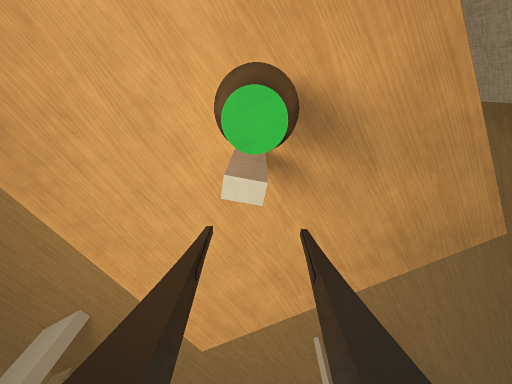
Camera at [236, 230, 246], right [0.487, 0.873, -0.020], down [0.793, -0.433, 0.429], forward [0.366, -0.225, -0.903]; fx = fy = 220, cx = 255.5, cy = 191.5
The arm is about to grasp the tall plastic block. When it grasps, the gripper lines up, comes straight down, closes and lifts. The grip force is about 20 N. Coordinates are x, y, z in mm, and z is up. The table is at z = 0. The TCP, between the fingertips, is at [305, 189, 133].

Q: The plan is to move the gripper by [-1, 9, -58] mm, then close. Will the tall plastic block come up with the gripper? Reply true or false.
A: false

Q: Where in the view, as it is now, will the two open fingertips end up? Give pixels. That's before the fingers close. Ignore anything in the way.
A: [234, 184] and [298, 186]

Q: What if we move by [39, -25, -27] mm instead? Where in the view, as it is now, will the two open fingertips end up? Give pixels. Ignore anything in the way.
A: [221, 257] and [286, 259]

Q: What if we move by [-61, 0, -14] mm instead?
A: [158, 137] and [252, 140]
